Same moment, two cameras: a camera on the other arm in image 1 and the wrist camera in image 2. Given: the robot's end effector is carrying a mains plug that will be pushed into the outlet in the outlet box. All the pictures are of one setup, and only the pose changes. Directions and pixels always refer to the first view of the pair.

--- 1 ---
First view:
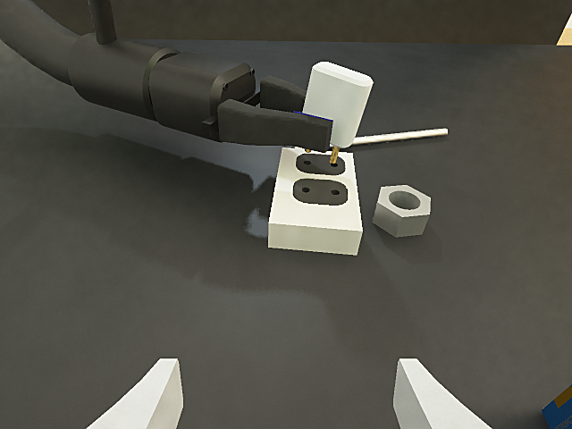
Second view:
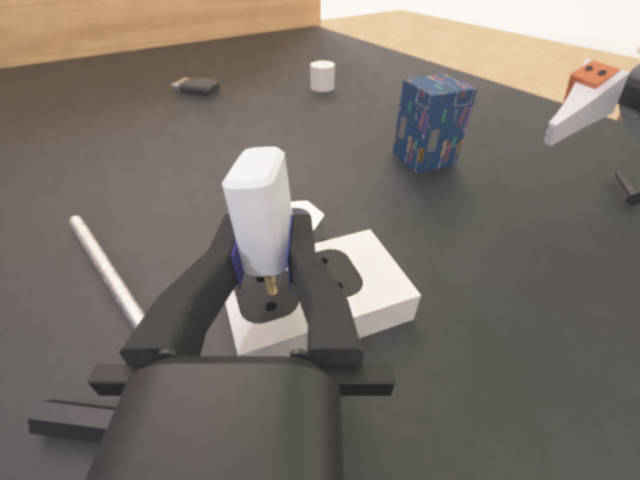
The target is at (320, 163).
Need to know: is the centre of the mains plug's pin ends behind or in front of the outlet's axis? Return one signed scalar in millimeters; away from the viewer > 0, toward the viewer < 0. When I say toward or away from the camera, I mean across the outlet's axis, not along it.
-5.7

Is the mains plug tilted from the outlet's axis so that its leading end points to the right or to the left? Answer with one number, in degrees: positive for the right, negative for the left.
-8

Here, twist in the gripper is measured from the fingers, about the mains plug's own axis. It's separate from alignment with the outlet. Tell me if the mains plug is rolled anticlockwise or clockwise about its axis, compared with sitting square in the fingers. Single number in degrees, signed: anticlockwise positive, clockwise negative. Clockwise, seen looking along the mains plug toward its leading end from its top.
-4
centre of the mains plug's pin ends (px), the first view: (319, 156)

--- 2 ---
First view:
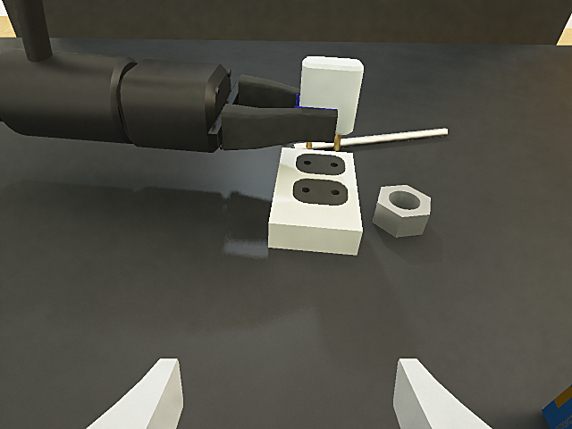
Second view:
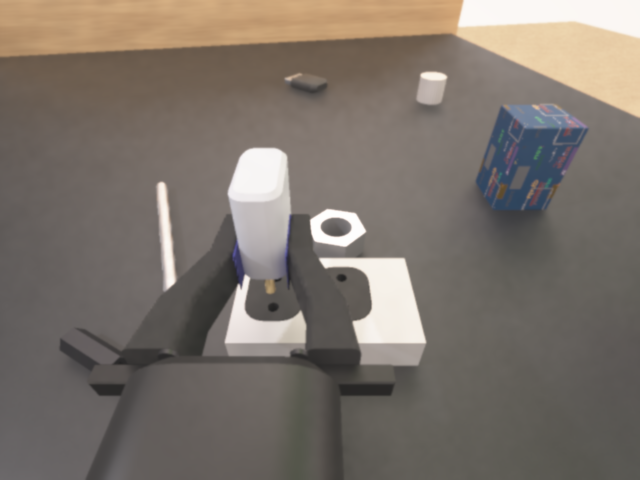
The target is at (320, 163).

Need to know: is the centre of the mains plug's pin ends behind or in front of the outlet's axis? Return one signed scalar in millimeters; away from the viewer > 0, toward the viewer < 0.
0.0

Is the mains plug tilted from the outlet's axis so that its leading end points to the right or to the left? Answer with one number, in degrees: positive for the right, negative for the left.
0

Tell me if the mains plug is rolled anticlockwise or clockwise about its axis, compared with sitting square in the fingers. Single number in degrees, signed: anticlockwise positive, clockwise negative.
0
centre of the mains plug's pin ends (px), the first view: (322, 148)

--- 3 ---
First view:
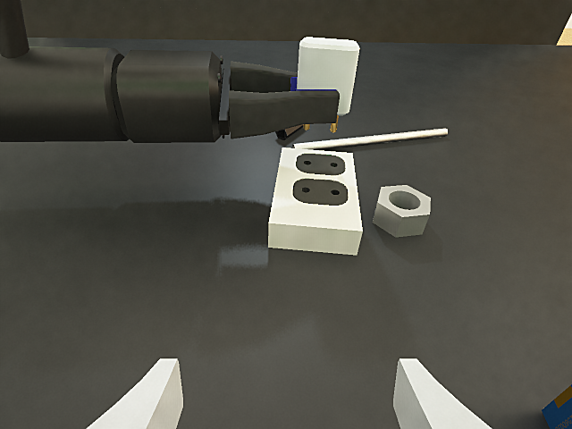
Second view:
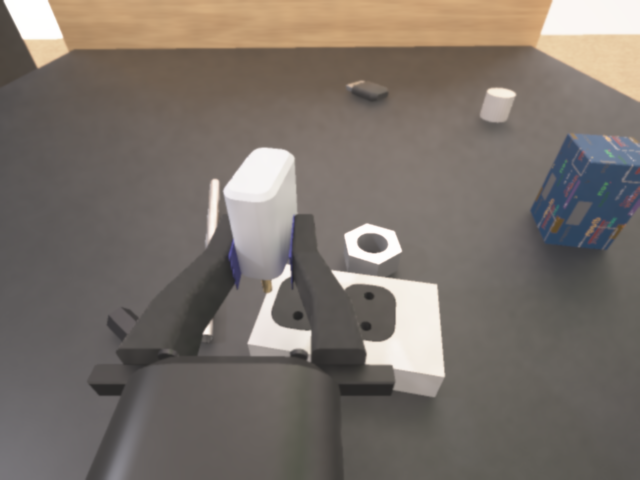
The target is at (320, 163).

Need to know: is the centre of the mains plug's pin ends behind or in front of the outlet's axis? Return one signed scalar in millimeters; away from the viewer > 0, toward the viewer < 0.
12.3

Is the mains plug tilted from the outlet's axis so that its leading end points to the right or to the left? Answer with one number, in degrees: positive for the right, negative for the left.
0

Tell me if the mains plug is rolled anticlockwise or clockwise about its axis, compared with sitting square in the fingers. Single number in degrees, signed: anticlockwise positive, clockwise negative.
-12
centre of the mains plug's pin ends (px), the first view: (319, 130)

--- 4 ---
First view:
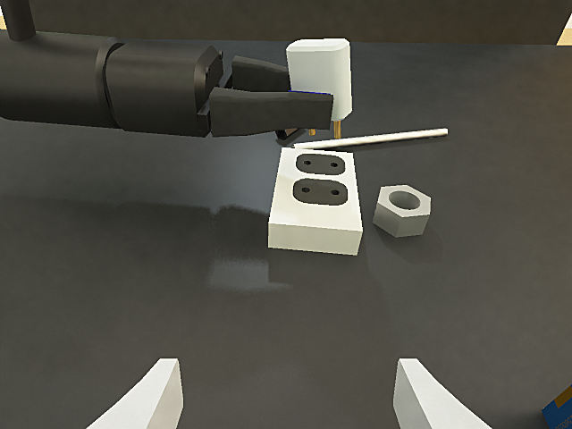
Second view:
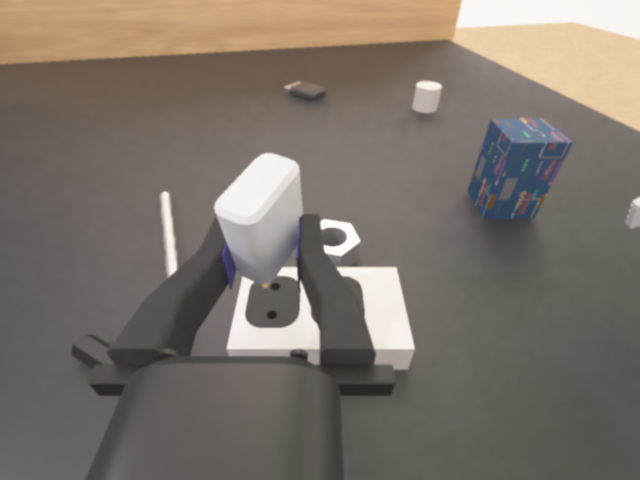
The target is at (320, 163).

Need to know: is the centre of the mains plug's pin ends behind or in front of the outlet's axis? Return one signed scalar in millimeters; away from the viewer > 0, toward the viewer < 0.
-3.2

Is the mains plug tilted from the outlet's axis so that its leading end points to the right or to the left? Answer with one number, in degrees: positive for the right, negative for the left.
11

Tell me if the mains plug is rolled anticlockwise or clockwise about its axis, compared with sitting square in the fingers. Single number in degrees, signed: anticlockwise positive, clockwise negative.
-27
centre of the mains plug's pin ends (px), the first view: (324, 136)
